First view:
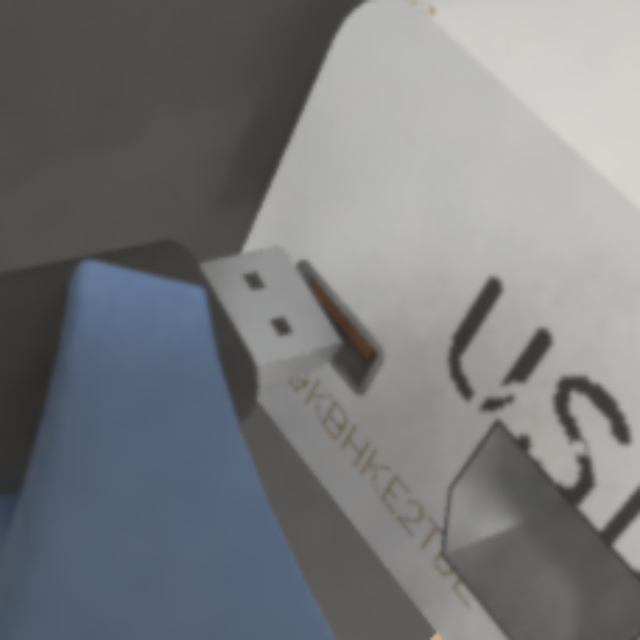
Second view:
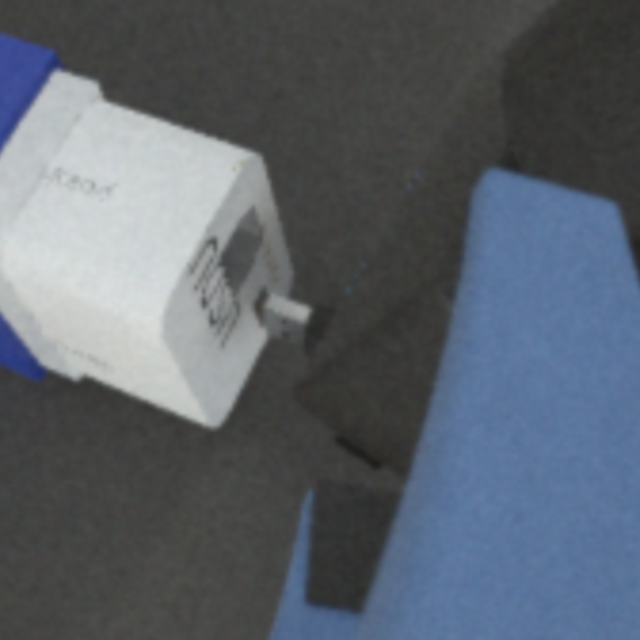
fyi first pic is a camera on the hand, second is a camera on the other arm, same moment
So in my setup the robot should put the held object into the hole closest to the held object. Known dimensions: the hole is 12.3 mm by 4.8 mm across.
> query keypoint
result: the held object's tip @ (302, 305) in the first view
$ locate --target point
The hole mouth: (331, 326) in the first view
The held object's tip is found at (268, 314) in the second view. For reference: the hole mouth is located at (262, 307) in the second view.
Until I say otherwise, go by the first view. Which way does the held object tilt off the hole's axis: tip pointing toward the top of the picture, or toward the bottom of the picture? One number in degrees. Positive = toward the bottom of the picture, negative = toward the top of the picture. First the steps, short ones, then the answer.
Tip at (302, 305)
30 mm back along its center line: (36, 372)
If it were straight, that would be at (35, 370)
The difference has a component of 2.3 px toward the bottom of the picture
At about 11.82 px/mm, that's 2.3 / 11.82 = 0.2 mm
Its rear end leans asin(0.2 / 30) = 0° that way
So: 0
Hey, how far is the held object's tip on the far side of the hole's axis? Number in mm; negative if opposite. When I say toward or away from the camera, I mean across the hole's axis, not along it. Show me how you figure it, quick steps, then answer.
The first view: tip at (302, 305), hole at (331, 326)
The second view: tip at (268, 314), hole at (262, 307)
Let g be the gap along the axis, d the offset away from the first view's camera, and s the offset downward in the first view
s ≈ -2.6 mm
In the first view it looks 2.1 mm out along the axis: 0.76 g + 0.65 d + 0.01 s = 2.1
In the second view it looks 2.0 mm out along the axis: 0.95 g + 0.26 d - 0.17 s = 2.0
Solving: g = 1.1 mm, d = 2.0 mm
So: +2.0
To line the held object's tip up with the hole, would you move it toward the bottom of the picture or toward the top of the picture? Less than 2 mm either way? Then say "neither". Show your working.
Tip at (302, 305), hole at (331, 326)
Gap along the axis ≈ 1.1 mm
Pushed straight in, it lands at (310, 303)
Its miss has a component of 27.1 px toward the top of the picture
Scale that way ≈ 10.35 px/mm
Offset = 27.1 / 10.35 = 2.6 mm
So: down
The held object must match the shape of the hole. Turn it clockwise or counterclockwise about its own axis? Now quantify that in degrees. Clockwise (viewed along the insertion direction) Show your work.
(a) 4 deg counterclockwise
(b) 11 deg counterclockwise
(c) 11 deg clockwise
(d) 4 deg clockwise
Across its tip, its midline runs from (272, 257) to (333, 356)
Matched to the hole, that would run from (267, 264) to (338, 348)
So it's rolled about 11° clockwise
So: b
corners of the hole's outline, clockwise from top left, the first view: (303, 266), (379, 354), (359, 388), (286, 301)
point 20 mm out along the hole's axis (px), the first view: (162, 370)
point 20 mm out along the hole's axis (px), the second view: (336, 335)
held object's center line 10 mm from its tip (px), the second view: (304, 328)
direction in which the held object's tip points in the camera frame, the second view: [-0.92, -0.36, 0.15]
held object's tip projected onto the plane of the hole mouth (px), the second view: (264, 312)
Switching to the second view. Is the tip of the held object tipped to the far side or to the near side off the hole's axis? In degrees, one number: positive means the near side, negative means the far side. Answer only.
0
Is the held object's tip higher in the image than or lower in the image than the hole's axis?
lower
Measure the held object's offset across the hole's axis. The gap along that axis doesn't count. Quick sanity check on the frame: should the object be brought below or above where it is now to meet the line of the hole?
Above
